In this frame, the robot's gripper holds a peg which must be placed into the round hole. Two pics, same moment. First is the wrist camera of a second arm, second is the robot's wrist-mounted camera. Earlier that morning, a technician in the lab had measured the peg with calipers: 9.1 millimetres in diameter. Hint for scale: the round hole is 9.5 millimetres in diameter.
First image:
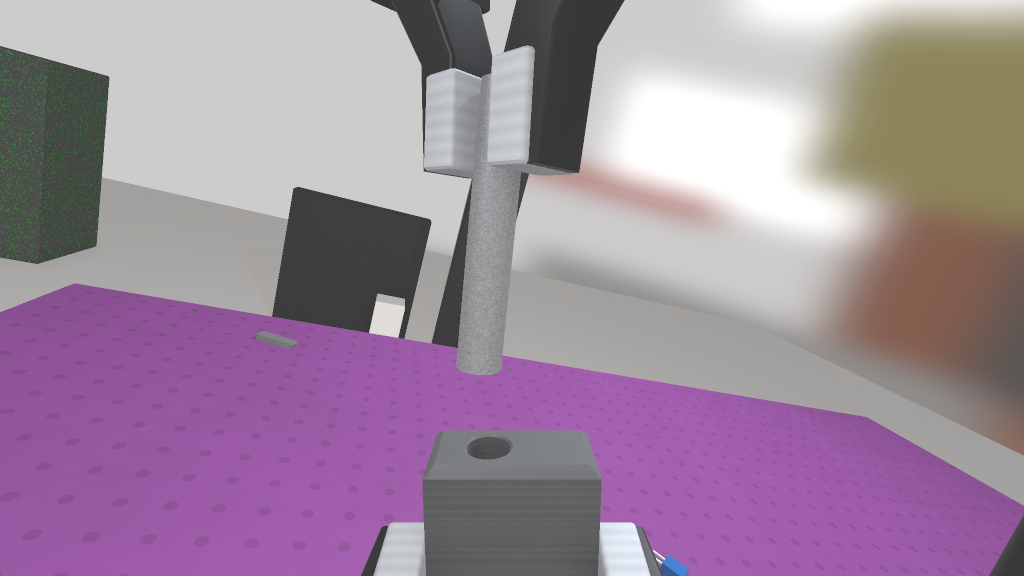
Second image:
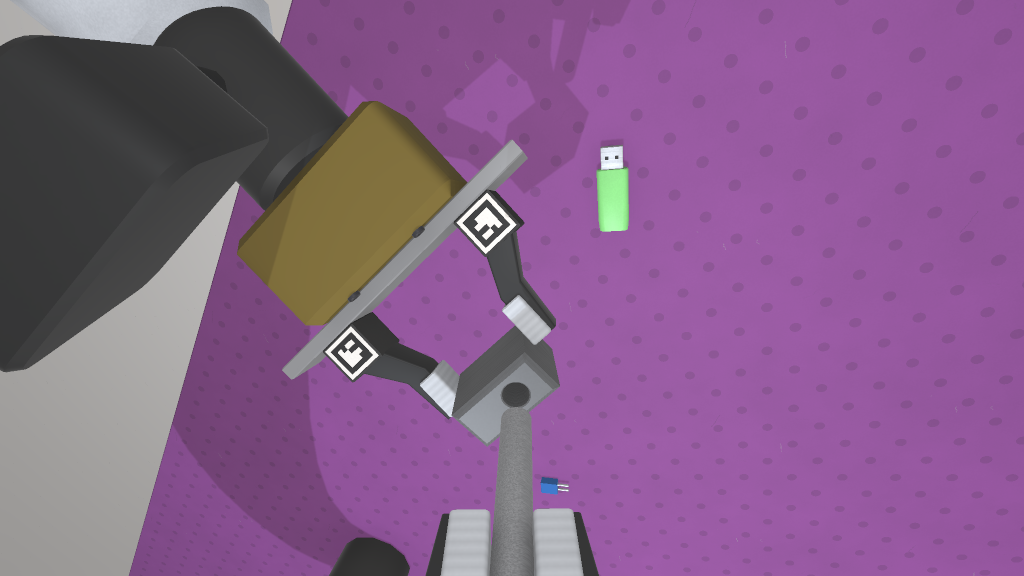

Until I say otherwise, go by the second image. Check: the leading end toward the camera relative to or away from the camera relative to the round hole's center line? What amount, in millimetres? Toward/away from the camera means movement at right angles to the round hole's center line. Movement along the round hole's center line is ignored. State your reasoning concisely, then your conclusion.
The second image: leading end at (516, 419), round hole at (515, 395)
The first image: leading end at (478, 367), round hole at (488, 446)
Let g be the gap along the axis, d the offset away from the second image's camera, and s the offset to the right in the second image
s ≈ -0.1 mm
In the second image it looks 7.0 mm out along the axis: 0.51 g + 0.86 d = 7.0
In the first image it looks 15.1 mm out along the axis: 0.87 g + 0.35 d + 0.35 s = 15.1
Solving: g = 18.5 mm, d = -2.9 mm
Final answer: Toward, 2.9 mm

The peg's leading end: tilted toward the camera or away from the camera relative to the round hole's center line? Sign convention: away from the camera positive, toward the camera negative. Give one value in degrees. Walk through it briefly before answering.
Leading end at (516, 419)
30 mm back along its center line: (513, 502)
If it were straight, that would be at (518, 491)
The difference has a component of 11.1 px away from the camera
At about 3.43 px/mm, that's 11.1 / 3.43 = 3.2 mm
Its rear end leans asin(3.2 / 30) = 6° that way, so its leading end points toward the camera
Final answer: -6

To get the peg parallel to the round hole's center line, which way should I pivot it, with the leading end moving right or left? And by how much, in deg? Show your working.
Leading end at (516, 419)
30 mm back along its center line: (513, 502)
If it were straight, that would be at (518, 491)
The difference has a component of 4.8 px left
At about 4.18 px/mm, that's 4.8 / 4.18 = 1.1 mm
Its rear end leans asin(1.1 / 30) = 2° that way, so its leading end points right
Final answer: Left, 2°
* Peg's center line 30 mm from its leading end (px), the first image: (492, 218)
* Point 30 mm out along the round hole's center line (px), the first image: (487, 309)
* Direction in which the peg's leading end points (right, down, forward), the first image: [-0.10, 0.99, 0.13]
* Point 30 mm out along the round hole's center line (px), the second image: (517, 451)
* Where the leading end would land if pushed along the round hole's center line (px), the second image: (515, 388)
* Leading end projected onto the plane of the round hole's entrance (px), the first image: (479, 451)

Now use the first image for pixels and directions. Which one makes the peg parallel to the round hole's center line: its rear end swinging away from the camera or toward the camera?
Toward

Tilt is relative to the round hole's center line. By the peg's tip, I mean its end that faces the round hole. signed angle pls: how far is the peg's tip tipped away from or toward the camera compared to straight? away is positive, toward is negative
-3°
